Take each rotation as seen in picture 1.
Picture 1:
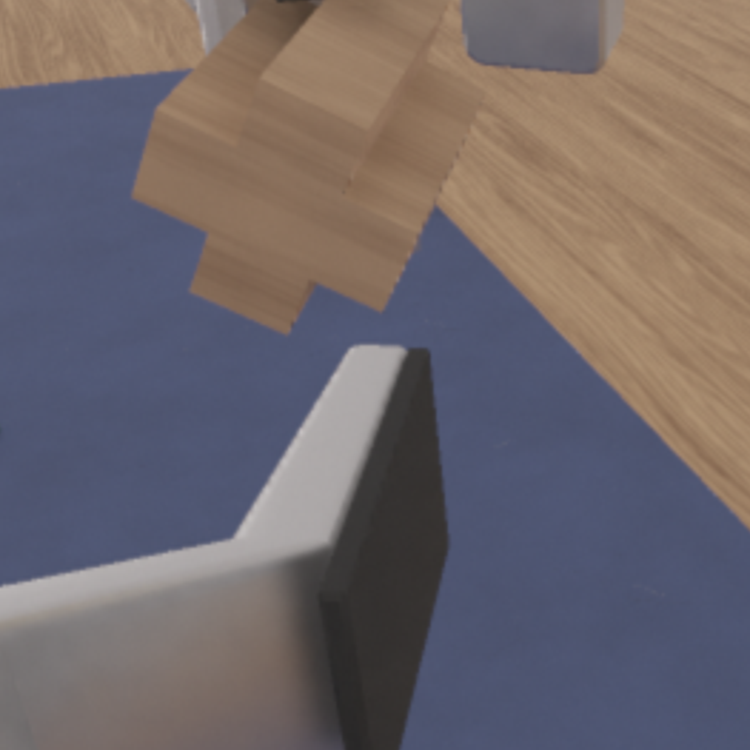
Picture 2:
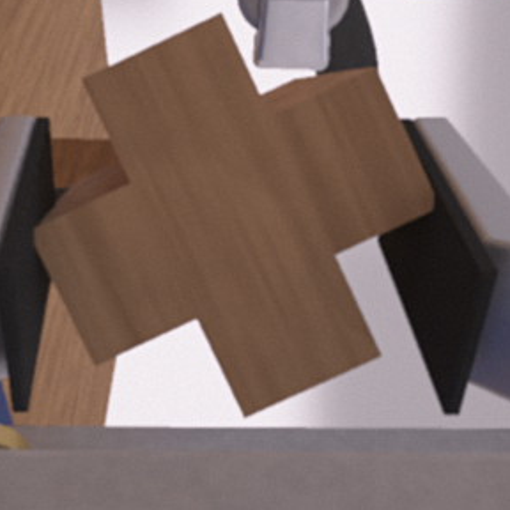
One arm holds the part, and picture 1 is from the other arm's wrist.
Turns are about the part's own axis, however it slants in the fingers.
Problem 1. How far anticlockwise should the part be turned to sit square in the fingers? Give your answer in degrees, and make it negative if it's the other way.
26
